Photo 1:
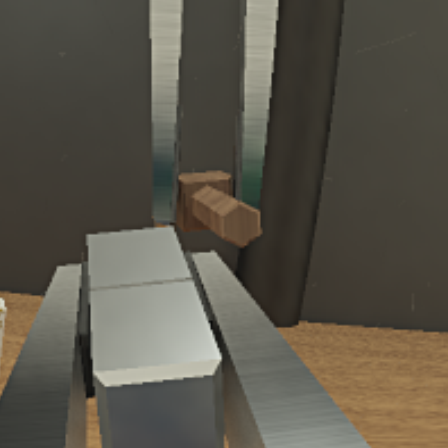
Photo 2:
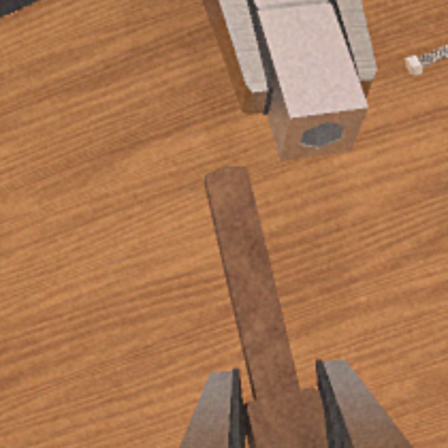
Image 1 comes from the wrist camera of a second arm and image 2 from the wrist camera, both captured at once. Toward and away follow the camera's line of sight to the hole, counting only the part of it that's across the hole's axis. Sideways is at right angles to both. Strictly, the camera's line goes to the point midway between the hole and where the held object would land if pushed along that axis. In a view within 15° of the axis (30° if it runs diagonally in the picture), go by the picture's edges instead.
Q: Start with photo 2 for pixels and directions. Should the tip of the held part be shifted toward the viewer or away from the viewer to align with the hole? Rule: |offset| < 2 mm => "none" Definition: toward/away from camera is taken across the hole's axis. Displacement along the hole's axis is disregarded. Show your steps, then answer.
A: Photo 2: tip at [224, 173], hole at [322, 135]
Photo 1: tip at [241, 224], hole at [134, 274]
Let g be the gap along the axis, d the offset away from photo 2's camera, and s the offset to the right in photo 2
s ≈ -23.0 mm
In photo 2 it looks 1.5 mm out along the axis: 0.88 g + 0.47 d + 0.03 s = 1.5
In photo 1 it looks 6.3 mm out along the axis: 0.35 g - 0.89 d + 0.3 s = 6.3
Solving: g = 8.6 mm, d = -11.4 mm
Final answer: away
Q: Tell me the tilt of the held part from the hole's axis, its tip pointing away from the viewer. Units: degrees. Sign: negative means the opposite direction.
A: -10
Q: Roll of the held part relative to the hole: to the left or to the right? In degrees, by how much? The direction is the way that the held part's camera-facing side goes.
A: left, 1 deg
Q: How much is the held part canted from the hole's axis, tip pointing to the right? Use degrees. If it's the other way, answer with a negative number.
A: 1
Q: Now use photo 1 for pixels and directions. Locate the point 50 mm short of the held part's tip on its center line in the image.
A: [207, 203]
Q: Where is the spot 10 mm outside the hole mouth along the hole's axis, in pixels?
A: [131, 258]
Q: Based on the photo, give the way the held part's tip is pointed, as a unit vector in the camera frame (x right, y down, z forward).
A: [0.05, 0.10, -0.99]
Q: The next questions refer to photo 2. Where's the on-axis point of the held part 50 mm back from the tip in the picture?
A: [279, 404]
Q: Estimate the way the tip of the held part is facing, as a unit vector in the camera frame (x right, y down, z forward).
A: [-0.23, -0.97, 0.09]
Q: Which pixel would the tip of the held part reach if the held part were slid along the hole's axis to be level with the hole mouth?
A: [216, 139]
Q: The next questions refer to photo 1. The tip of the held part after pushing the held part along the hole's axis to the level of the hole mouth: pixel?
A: [248, 236]
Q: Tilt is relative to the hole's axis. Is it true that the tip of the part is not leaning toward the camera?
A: No
